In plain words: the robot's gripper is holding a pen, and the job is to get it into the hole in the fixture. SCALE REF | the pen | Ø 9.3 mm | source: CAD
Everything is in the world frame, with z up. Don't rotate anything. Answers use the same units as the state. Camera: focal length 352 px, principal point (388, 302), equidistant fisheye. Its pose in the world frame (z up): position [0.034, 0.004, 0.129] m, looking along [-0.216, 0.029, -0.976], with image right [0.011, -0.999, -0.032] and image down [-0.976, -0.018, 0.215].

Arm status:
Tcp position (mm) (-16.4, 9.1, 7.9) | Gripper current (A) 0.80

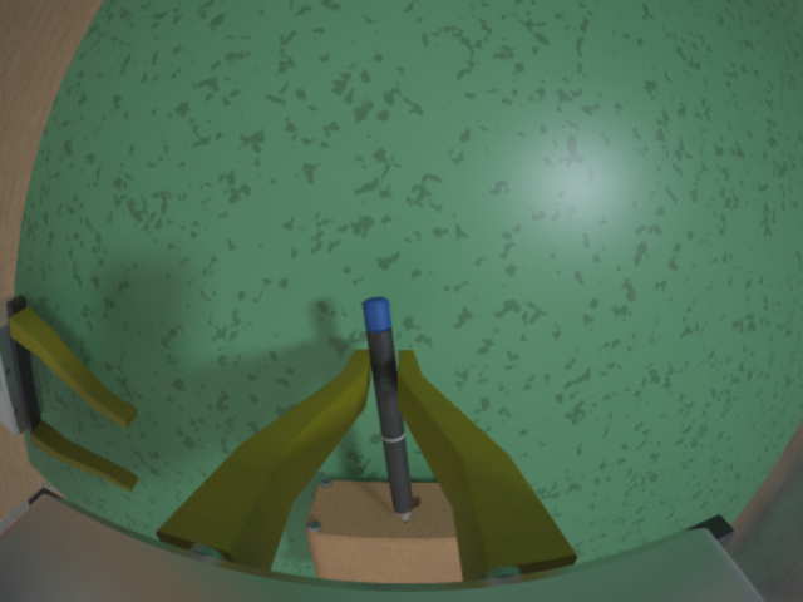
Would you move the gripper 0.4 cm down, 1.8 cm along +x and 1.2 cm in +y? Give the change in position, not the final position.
(18.0, 12.0, -4.0)

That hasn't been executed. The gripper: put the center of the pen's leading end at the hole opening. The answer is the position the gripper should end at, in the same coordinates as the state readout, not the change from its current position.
(-19.4, 5.9, -10.3)
